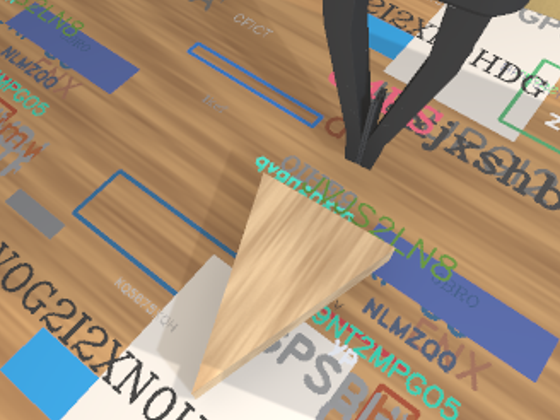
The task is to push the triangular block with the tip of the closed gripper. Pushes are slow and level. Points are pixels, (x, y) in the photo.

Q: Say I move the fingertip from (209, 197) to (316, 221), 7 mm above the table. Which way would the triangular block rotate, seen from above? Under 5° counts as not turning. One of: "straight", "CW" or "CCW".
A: CW
